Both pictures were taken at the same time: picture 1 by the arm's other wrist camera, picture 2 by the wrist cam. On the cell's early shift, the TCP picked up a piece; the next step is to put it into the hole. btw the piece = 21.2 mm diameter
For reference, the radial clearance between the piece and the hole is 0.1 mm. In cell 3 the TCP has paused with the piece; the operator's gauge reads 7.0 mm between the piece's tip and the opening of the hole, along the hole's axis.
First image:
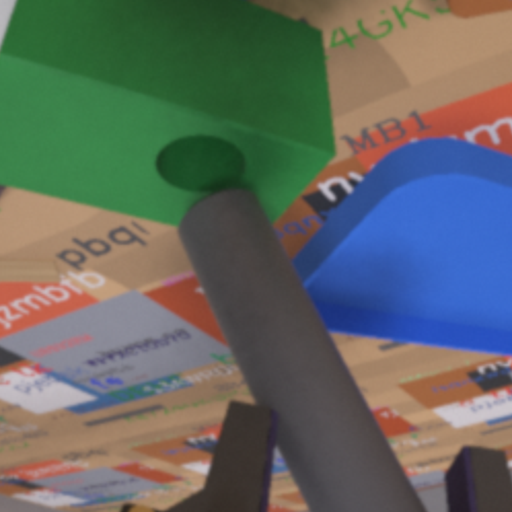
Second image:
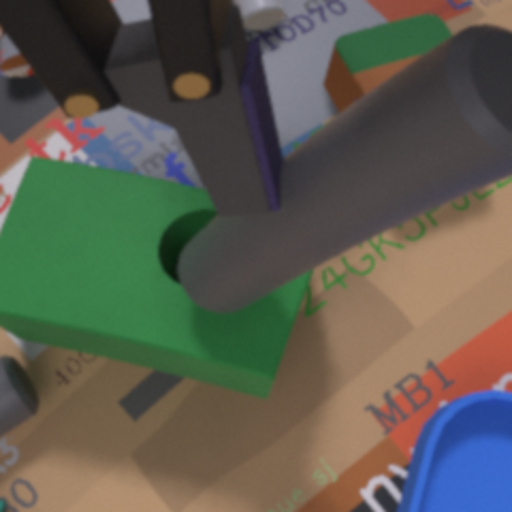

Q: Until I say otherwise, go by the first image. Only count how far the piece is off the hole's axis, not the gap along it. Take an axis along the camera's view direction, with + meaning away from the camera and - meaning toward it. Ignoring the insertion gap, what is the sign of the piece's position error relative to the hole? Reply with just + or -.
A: +

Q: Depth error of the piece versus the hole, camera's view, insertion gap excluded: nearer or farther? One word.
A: farther

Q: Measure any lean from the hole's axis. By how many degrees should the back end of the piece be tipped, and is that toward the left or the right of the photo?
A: 22°, toward the left.

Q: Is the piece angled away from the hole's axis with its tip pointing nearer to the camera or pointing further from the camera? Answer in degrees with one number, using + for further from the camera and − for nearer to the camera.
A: -1
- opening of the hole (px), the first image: (200, 165)
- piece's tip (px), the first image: (215, 212)
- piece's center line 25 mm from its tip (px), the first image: (257, 298)
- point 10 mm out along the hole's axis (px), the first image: (199, 199)
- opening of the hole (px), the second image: (201, 248)
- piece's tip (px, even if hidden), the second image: (219, 273)
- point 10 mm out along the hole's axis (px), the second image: (200, 235)
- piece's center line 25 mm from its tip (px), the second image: (263, 240)
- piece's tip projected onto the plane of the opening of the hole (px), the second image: (219, 280)
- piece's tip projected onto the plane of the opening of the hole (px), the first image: (215, 188)

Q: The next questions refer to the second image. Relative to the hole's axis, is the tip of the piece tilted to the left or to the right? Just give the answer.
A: left

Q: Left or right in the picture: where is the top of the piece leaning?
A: Right
